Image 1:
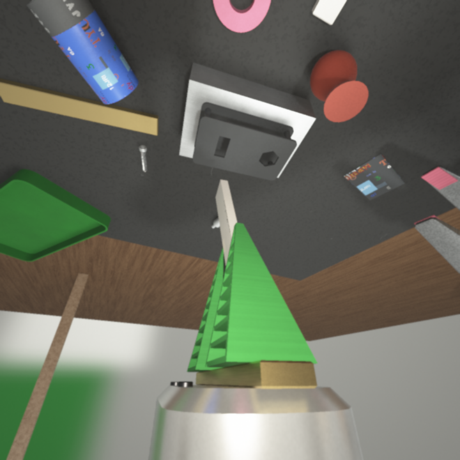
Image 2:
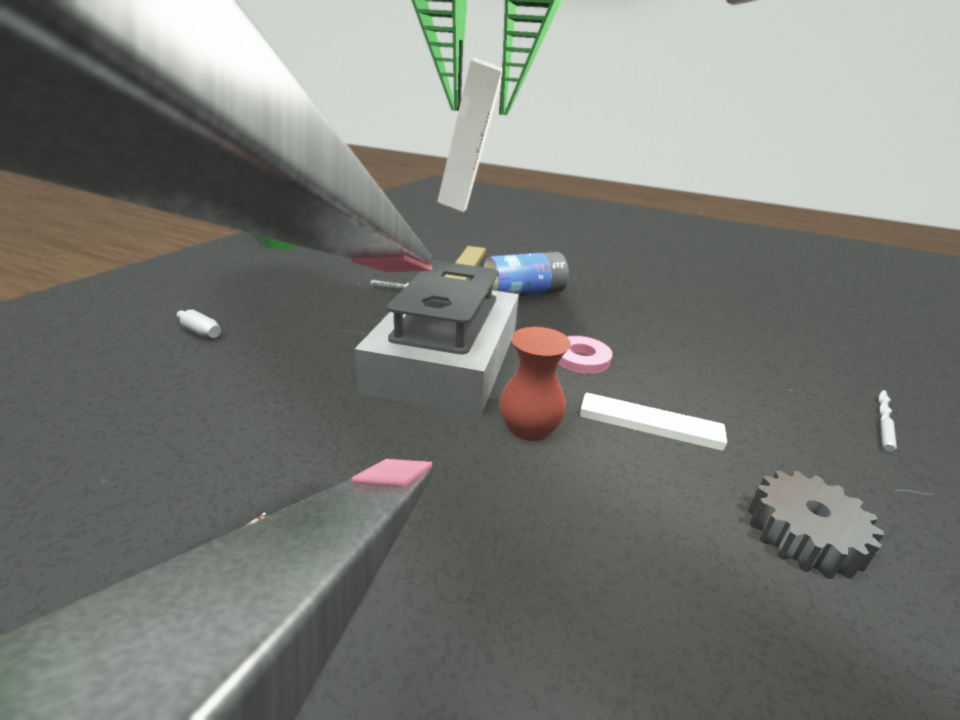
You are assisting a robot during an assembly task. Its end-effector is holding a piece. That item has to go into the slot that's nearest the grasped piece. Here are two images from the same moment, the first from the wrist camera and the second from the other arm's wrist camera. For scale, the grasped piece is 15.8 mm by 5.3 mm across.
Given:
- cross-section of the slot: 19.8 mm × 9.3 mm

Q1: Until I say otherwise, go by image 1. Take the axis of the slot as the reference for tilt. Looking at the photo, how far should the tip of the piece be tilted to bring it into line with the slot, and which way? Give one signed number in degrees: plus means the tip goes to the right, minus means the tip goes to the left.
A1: 7°

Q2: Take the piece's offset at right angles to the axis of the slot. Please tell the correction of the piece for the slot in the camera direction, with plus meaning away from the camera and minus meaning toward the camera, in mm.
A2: -4.8 mm

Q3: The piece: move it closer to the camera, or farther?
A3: Closer

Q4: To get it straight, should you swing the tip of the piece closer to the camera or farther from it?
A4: closer

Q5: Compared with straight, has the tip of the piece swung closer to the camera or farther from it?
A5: farther

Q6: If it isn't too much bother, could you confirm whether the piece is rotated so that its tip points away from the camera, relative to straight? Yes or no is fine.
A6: Yes
